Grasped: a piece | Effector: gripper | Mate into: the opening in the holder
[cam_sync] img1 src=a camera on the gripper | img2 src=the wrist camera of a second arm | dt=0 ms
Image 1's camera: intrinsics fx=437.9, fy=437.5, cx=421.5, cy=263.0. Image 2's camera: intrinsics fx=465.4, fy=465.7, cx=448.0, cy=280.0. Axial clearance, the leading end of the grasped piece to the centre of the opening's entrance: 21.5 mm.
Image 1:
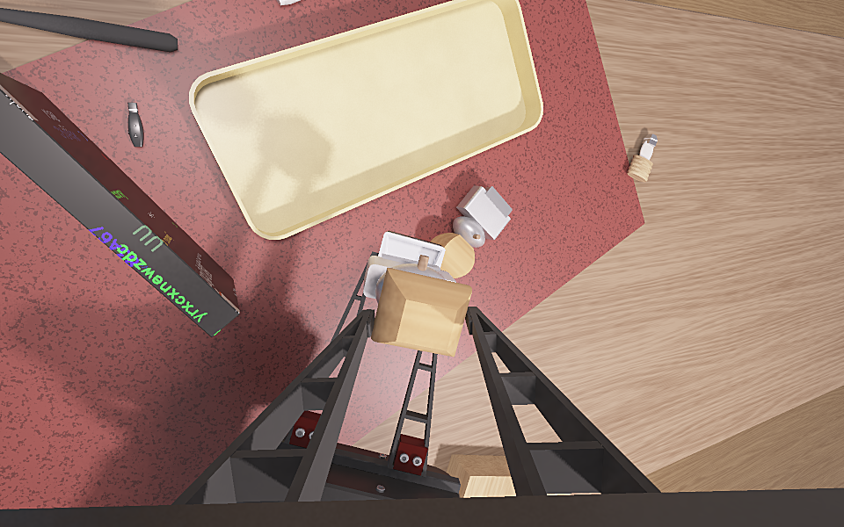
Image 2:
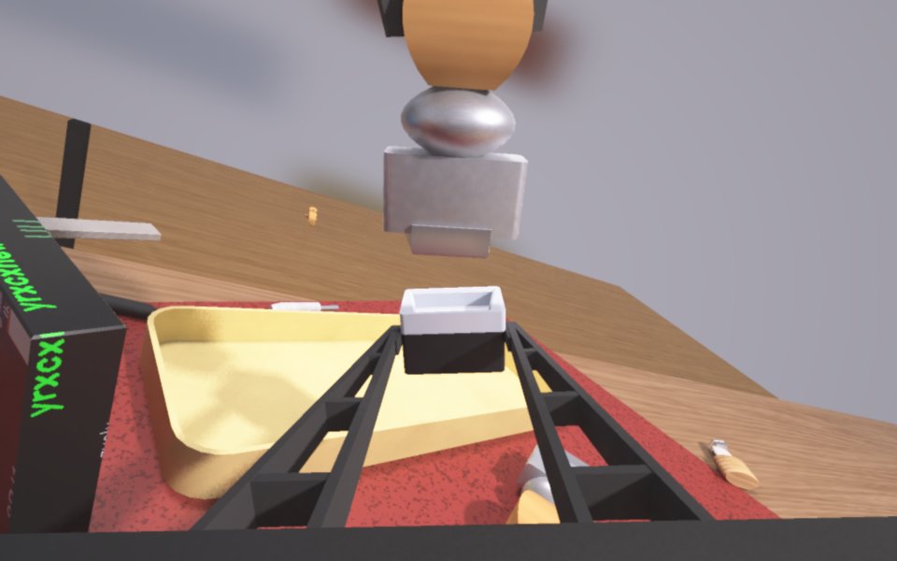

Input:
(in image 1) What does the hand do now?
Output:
Swing the piece's back end 5° left and 4° toward the top of the picture, pivoting on its tip. Move the piece 2.1 mm right and 6.3 mm toward the top of the picture. Then push it straight in.
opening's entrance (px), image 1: [410, 259]
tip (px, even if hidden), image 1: [406, 275]
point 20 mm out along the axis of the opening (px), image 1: [410, 263]
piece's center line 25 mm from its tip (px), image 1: [410, 286]
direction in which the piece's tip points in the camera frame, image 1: [-0.12, -0.18, 0.98]
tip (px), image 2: [448, 247]
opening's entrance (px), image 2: [452, 299]
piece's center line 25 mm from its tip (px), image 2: [454, 171]
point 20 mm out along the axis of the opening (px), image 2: [450, 246]
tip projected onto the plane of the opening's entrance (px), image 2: [451, 306]
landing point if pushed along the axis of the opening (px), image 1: [406, 270]

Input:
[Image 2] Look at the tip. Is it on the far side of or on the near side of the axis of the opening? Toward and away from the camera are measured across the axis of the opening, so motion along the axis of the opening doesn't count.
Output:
near side

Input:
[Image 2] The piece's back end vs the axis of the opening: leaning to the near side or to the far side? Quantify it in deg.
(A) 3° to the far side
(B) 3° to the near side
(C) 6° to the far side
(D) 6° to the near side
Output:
B
